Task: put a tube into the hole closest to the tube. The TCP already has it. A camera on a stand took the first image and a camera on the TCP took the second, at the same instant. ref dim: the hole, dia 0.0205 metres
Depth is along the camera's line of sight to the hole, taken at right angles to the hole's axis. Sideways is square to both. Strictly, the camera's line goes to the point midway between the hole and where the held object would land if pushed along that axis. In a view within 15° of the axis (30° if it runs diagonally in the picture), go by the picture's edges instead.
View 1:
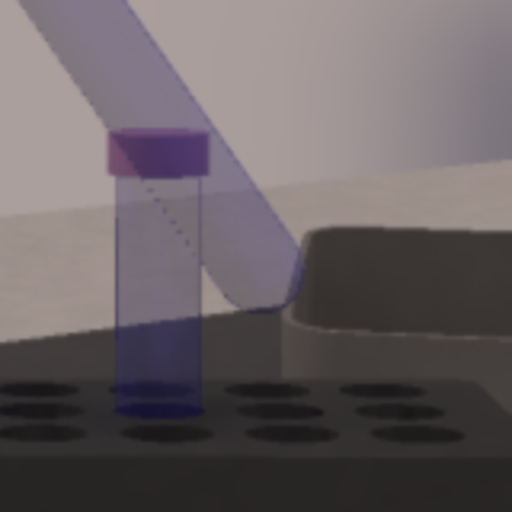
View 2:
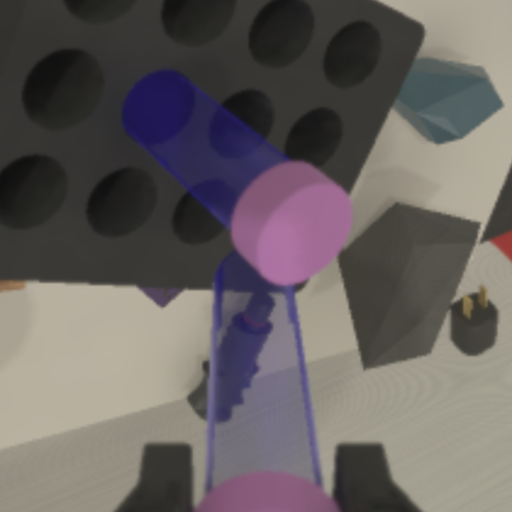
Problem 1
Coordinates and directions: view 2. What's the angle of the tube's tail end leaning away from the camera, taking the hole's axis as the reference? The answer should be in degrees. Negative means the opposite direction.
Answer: -32
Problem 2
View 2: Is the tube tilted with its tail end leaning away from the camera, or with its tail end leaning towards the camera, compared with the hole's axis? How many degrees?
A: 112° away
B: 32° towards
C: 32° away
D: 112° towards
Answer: B
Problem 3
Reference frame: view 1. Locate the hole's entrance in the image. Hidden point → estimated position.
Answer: [292, 434]
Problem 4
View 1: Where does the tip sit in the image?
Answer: [285, 305]
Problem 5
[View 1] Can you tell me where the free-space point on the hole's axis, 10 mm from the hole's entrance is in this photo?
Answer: [292, 387]
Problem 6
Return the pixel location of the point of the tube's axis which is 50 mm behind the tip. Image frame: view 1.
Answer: [150, 113]
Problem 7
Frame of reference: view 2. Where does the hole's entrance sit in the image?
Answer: [204, 212]
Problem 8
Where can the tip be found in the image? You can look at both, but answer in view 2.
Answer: [252, 270]
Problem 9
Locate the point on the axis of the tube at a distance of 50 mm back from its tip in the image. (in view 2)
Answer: [257, 365]
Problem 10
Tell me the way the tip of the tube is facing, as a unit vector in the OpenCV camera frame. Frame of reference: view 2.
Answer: [-0.02, -0.42, 0.91]
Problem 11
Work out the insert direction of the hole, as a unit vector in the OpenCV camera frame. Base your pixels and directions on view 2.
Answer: [-0.53, -0.56, 0.63]
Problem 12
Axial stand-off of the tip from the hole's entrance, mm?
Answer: 28 mm
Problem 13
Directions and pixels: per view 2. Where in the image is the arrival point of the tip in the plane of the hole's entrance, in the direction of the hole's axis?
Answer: [198, 216]
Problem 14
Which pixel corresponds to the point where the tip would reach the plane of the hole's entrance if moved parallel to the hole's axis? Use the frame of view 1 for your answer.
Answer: [285, 435]
